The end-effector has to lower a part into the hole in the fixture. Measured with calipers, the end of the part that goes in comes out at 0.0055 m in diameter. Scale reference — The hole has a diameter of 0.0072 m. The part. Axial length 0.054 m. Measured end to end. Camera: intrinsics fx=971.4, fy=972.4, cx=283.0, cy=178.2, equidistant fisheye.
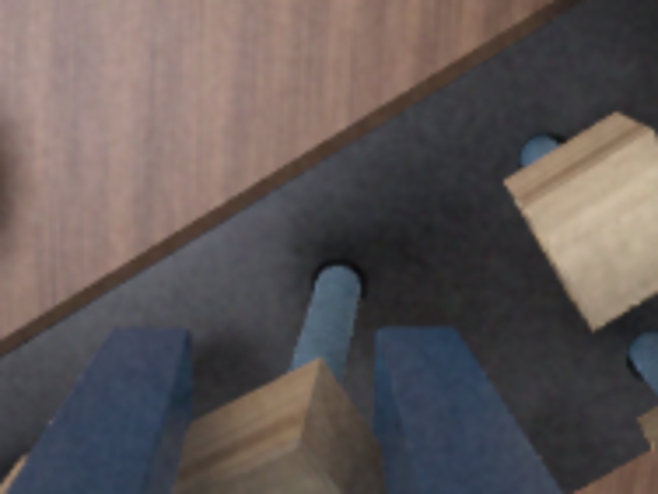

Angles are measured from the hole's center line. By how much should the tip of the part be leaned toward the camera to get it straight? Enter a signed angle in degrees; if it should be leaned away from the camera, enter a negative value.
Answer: -5°
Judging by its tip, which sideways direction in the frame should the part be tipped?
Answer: Left
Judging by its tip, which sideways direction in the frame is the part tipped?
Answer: Right
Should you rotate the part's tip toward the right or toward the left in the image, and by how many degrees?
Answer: Toward the left, 3°
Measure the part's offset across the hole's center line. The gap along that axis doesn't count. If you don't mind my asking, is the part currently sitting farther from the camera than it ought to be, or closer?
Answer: closer
